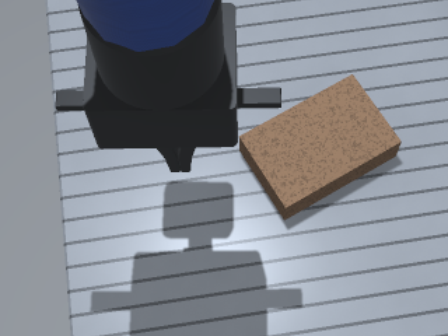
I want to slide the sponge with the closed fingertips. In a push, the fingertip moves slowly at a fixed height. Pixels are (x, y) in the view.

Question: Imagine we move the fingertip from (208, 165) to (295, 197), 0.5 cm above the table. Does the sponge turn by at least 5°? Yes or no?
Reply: Yes
